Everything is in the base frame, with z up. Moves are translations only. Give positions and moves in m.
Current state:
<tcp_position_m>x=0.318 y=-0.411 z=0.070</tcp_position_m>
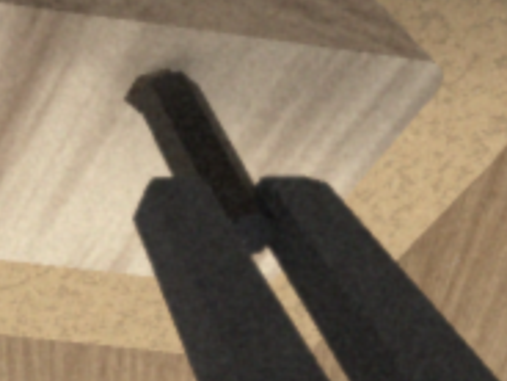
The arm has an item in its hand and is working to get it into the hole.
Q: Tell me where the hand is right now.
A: x=0.318 y=-0.411 z=0.070
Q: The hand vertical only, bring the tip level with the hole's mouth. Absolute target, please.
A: x=0.318 y=-0.411 z=0.068
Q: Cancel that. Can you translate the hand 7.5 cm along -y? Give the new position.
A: x=0.318 y=-0.486 z=0.070
